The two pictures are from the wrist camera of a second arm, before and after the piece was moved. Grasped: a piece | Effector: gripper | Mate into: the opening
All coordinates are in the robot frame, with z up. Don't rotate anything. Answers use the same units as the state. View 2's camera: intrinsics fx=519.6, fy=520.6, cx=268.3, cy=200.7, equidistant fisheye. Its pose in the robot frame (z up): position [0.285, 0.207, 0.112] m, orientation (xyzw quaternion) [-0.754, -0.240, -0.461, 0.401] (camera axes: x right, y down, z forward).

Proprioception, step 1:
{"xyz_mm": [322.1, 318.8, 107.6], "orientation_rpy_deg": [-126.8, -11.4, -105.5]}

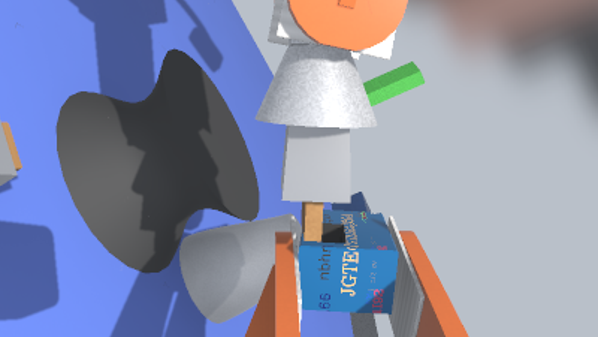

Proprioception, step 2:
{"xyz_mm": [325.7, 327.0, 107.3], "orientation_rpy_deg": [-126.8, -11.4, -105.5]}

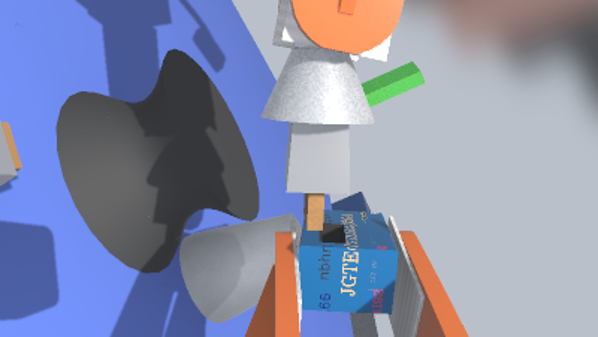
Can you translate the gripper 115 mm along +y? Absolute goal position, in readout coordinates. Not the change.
[325.7, 442.0, 107.3]
